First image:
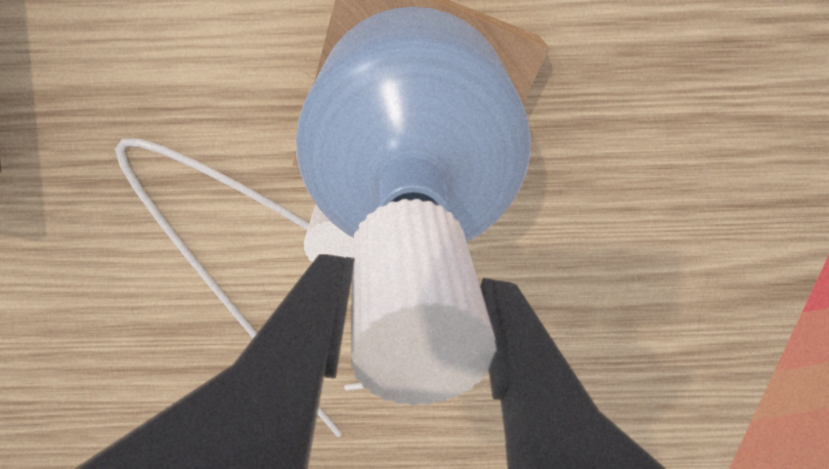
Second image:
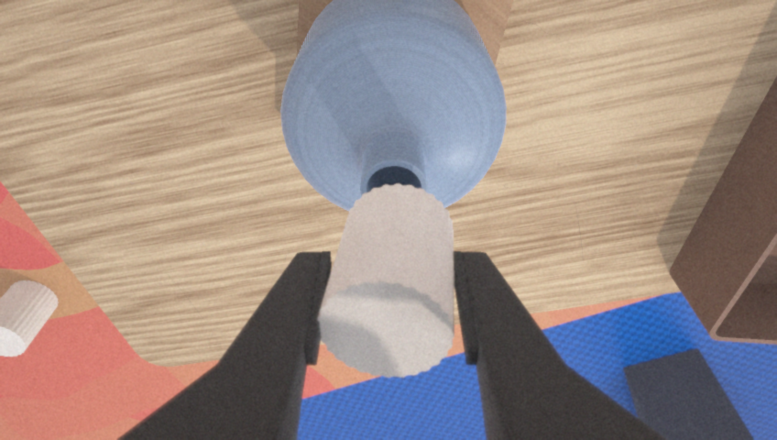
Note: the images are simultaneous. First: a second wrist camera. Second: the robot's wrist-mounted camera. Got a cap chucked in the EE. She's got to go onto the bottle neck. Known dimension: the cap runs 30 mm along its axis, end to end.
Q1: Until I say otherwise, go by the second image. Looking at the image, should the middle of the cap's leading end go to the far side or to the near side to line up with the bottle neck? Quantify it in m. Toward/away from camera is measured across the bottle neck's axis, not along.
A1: Near side, 0.0011 m
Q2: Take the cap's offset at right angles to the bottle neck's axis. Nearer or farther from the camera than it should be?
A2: farther
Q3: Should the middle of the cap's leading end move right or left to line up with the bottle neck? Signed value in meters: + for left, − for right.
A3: +0.0011
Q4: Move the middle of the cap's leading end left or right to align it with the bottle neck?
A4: Left
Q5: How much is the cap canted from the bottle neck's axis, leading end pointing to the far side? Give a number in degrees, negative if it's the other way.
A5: +1
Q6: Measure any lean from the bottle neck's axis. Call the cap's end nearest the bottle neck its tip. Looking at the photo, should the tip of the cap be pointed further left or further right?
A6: It should be pointed further left.
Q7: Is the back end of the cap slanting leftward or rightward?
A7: It slants leftward.
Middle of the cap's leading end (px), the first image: x=408, y=247
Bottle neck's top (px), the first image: x=413, y=217
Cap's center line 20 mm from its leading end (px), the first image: x=418, y=314
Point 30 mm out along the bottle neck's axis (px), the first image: x=413, y=301
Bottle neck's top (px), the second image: x=394, y=190
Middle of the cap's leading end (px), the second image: x=399, y=229
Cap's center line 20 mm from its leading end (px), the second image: x=390, y=292
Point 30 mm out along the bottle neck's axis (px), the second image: x=394, y=274
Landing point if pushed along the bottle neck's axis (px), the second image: x=398, y=194
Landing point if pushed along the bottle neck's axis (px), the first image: x=409, y=212
